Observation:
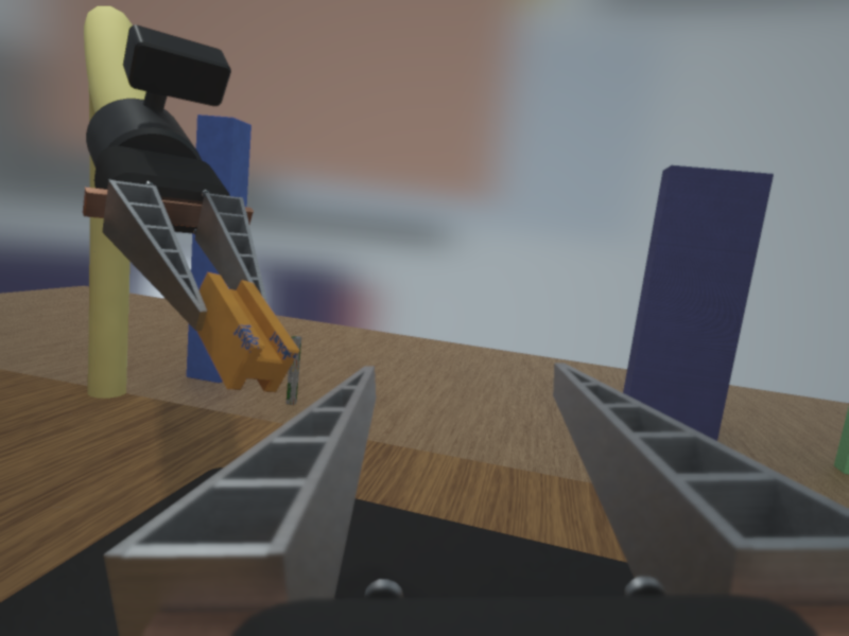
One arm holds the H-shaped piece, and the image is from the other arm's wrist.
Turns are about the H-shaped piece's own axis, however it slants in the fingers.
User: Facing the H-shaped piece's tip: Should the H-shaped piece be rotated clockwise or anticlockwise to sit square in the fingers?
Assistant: Anticlockwise
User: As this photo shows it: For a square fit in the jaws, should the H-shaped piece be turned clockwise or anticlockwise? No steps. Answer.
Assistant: Anticlockwise
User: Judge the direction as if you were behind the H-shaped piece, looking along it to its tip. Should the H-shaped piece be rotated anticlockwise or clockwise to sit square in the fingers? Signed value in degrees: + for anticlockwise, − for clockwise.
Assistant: -13
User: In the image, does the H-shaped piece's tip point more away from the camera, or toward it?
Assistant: Toward
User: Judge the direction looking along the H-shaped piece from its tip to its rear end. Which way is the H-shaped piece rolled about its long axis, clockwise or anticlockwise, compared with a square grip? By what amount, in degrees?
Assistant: 13° clockwise
